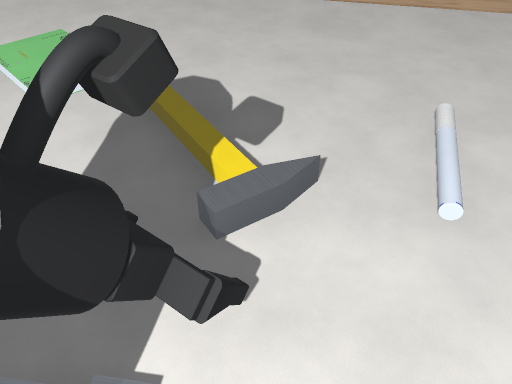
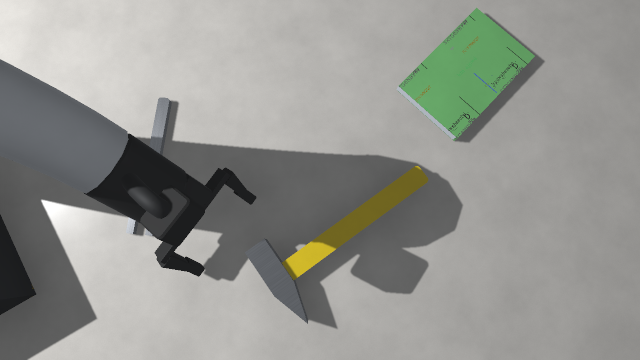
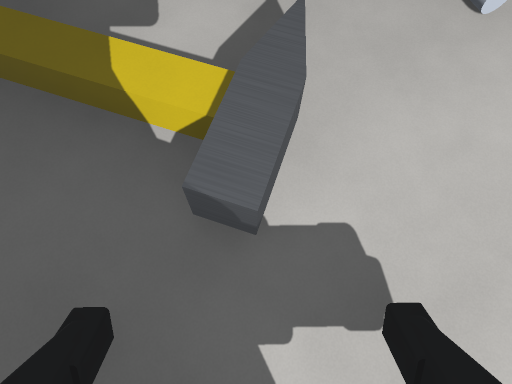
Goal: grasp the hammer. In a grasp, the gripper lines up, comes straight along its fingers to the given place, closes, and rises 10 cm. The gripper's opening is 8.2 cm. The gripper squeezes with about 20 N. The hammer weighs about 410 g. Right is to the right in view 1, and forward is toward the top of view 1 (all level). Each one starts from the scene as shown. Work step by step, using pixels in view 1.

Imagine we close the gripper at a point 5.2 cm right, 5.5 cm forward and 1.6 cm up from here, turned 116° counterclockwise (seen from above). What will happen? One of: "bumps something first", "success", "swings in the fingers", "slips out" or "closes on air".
Open fingertips: (250, 219) and (273, 145)
Their height above the table: 2.6 cm
Way in: clear.
The fingers overlap it by 0.3 cm from their tips.
They meet a corner or a slope.
That's too steep for friction to hold.
Answer: slips out

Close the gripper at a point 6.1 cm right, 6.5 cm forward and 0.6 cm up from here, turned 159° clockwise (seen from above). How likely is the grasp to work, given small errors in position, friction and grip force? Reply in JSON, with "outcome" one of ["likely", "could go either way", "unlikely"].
Open fingertips: (221, 170) and (331, 190)
Their height above the table: 1.7 cm
Way in: a finger hits the hammer at (223, 161).
Answer: {"outcome": "unlikely"}
